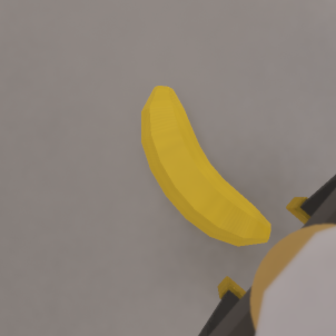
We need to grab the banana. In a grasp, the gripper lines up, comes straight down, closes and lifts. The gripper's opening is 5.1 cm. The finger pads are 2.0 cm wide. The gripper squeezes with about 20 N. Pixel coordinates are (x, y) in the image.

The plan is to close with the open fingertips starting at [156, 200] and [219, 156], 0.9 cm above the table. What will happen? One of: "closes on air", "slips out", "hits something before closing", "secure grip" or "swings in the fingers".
secure grip
